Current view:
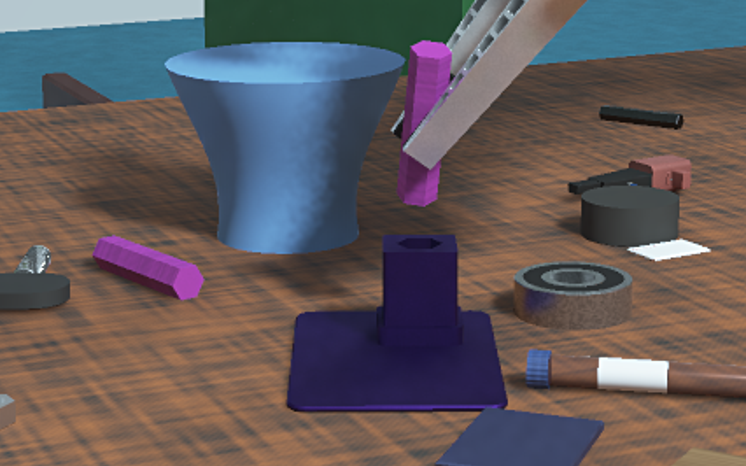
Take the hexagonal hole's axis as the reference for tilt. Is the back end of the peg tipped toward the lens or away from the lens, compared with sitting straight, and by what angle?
Toward the lens, 16°

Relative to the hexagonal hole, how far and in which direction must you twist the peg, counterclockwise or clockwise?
Twist it 9° counterclockwise.

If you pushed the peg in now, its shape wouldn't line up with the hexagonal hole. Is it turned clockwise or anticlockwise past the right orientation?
It's turned clockwise past it.

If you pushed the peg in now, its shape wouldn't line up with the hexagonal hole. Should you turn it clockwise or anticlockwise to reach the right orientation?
Turn it anticlockwise.

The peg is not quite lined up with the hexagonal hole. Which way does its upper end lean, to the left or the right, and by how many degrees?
To the right, 5°

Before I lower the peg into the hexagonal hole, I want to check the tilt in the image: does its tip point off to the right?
No

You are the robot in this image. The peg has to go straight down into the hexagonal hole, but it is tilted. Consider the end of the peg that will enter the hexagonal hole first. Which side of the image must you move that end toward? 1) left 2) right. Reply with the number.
2

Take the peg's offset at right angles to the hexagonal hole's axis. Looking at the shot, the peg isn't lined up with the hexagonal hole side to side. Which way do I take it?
Right

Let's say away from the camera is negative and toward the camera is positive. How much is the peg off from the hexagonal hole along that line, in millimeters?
-14.9 mm
